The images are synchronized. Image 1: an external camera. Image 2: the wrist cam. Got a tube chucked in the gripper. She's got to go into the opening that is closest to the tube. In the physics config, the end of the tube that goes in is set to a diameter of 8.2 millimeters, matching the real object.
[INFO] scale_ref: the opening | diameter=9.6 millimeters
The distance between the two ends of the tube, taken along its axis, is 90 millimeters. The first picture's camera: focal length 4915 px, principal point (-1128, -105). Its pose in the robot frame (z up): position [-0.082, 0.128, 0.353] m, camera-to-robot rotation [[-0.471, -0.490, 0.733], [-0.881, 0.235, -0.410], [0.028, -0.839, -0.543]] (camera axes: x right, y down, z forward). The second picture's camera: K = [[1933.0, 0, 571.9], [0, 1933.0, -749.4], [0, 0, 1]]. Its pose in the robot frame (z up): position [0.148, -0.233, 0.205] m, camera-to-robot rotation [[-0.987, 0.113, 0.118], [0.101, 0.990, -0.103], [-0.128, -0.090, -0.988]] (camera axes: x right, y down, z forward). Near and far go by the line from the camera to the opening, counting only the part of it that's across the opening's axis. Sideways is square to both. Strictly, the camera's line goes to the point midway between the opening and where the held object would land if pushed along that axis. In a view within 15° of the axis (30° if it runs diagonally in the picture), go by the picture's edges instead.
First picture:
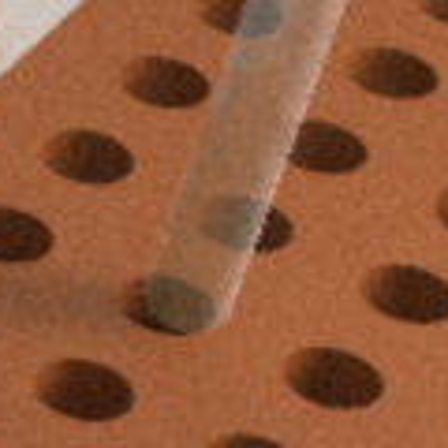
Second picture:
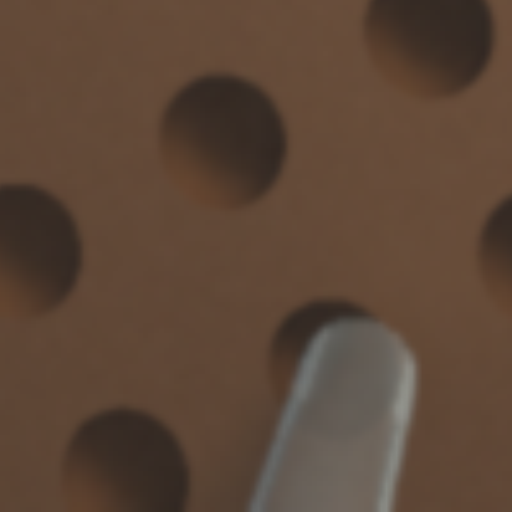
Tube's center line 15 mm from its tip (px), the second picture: (328, 481)
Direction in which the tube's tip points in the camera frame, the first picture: [-0.10, 0.78, 0.61]
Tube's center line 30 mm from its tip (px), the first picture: (270, 71)
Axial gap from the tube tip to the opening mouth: 1.2 mm
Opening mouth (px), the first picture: (165, 304)
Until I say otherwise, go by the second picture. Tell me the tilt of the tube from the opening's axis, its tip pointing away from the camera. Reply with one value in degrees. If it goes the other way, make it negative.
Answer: 5
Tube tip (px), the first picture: (183, 307)
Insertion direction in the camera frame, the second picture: [0.13, 0.09, 0.99]
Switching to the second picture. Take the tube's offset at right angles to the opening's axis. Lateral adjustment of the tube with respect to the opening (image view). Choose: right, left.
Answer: Left
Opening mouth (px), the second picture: (332, 368)
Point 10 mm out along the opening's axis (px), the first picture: (183, 222)
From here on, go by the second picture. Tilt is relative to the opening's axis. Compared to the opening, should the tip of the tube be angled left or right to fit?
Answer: Right.
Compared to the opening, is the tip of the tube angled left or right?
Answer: Left.
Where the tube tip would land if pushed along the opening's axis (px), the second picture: (363, 366)
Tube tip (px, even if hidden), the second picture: (359, 374)
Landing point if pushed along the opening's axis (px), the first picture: (181, 317)
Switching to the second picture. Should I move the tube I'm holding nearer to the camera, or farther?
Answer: I should move it farther.
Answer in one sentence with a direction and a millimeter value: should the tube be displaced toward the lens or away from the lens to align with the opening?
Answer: It should be displaced 1.3 mm away from the lens.
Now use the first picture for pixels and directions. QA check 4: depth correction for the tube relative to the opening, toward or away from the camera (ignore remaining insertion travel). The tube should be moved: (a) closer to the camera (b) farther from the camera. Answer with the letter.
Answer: b
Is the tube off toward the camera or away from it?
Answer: toward
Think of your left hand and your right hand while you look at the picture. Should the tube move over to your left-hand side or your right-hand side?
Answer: It should move over to the left-hand side.
